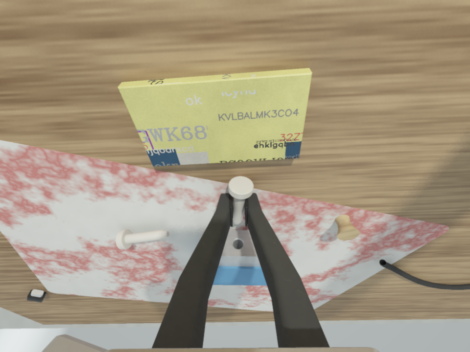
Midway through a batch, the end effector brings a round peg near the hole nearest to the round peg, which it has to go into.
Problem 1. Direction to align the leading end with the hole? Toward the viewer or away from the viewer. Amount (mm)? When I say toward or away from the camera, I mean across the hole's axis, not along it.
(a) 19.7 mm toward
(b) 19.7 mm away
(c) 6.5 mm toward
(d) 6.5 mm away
c

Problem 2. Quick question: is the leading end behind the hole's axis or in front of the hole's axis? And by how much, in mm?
6.5 mm behind

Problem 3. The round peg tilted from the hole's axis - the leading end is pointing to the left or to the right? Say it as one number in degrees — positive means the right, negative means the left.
-1

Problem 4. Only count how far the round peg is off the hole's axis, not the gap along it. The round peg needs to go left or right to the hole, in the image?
Right

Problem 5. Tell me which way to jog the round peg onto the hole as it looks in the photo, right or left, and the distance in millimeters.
Right, 2.3 millimeters
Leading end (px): (237, 221)
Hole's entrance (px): (238, 243)
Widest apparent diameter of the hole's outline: 10 px
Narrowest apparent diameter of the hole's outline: 9 px
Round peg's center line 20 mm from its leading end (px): (238, 206)
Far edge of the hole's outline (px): (238, 239)
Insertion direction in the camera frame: [-0.04, 0.72, 0.70]
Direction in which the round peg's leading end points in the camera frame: [-0.06, 0.72, 0.69]
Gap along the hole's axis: 23.1 mm
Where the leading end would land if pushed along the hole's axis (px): (236, 236)
